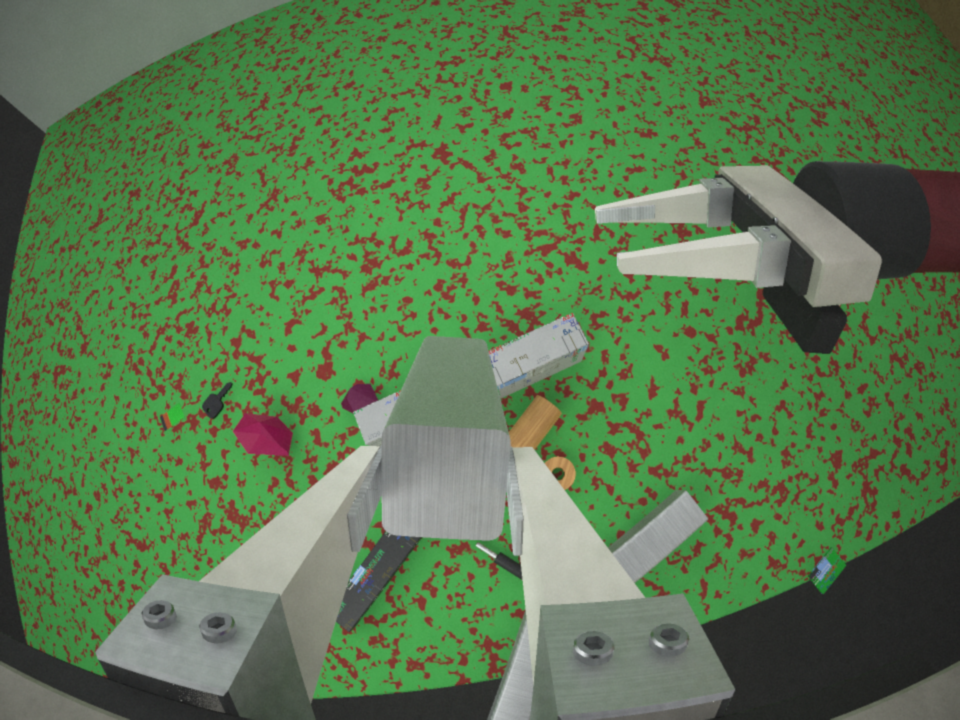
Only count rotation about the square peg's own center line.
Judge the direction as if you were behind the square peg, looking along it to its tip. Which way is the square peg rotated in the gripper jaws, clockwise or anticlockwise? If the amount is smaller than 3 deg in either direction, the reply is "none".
clockwise
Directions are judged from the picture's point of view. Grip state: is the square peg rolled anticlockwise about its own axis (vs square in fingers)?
no
